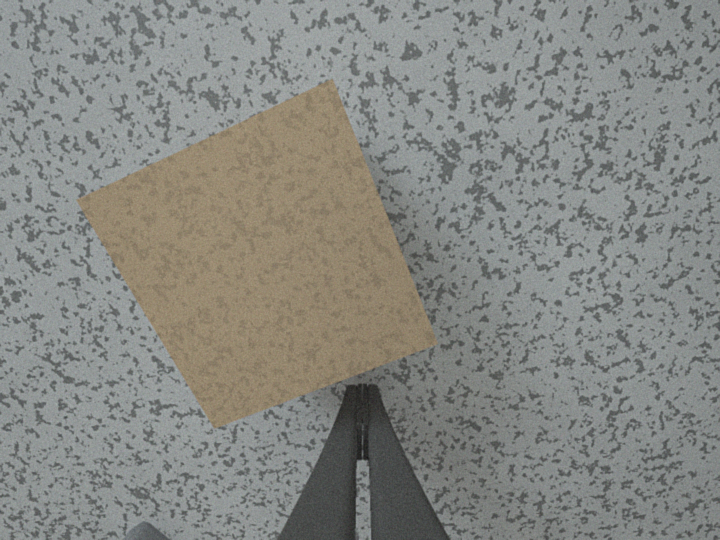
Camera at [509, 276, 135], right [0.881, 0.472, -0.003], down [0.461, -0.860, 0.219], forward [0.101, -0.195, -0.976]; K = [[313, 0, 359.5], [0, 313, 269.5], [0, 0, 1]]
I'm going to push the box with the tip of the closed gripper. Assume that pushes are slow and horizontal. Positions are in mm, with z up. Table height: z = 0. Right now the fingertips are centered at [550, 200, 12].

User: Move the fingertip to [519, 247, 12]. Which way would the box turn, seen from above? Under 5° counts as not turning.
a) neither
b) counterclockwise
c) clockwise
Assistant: b

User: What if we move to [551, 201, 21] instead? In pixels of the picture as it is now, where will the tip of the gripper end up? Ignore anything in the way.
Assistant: [365, 411]
